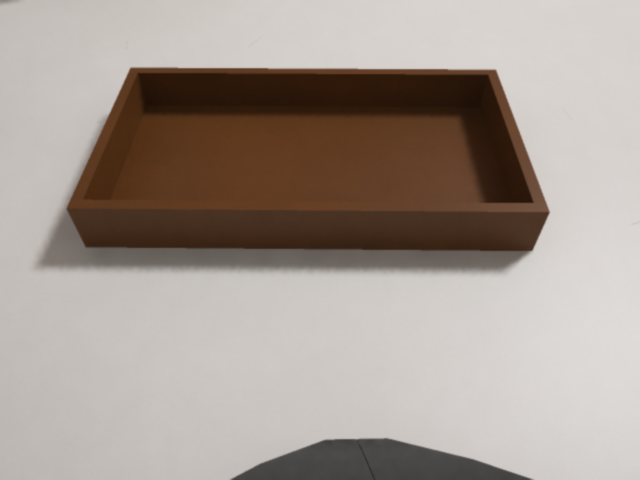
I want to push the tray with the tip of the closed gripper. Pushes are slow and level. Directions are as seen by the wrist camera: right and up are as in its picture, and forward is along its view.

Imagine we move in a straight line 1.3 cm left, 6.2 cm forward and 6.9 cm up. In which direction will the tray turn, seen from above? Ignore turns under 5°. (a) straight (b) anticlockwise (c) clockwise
a
